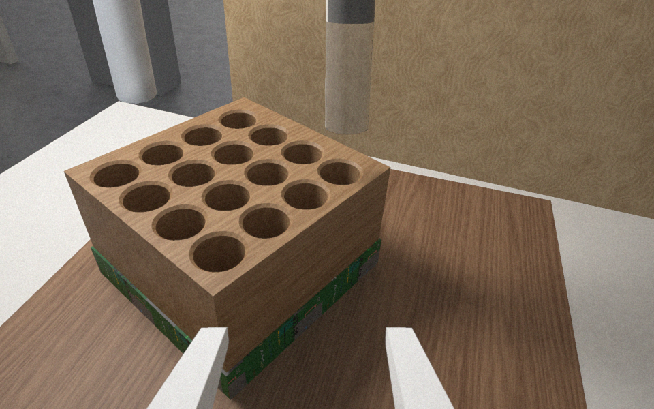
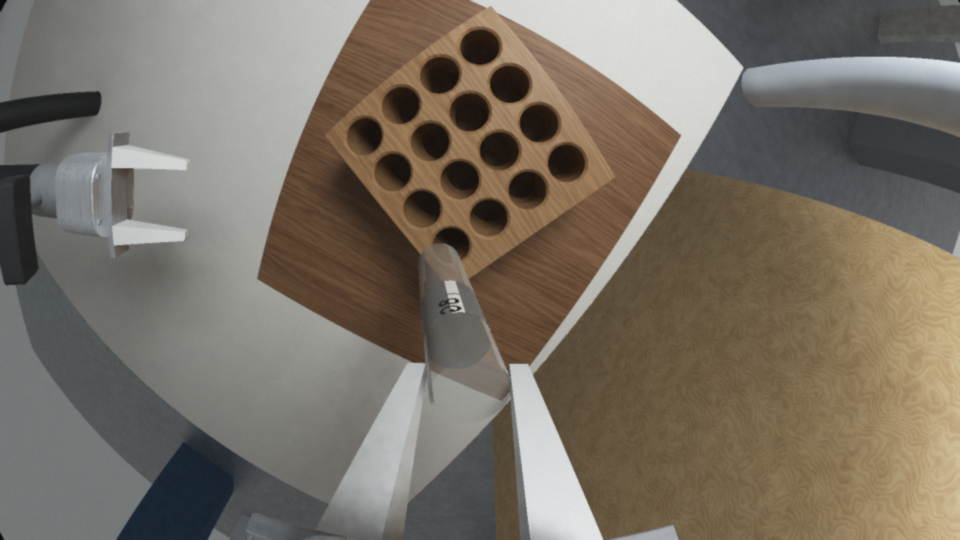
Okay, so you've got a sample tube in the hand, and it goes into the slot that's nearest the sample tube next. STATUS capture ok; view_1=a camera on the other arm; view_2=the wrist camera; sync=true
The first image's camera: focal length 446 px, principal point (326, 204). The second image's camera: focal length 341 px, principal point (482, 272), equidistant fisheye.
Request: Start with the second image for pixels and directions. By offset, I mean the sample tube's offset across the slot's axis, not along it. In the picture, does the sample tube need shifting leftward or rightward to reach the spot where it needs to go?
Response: It needs shifting rightward.
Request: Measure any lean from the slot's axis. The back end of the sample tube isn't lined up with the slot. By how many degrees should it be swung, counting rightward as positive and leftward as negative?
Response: -11°
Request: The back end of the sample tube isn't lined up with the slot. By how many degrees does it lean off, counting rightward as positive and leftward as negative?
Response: +11°
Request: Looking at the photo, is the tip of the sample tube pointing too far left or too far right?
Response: It's pointing too far left.
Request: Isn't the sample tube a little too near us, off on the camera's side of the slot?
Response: No
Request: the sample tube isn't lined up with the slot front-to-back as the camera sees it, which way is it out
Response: back, away from the camera
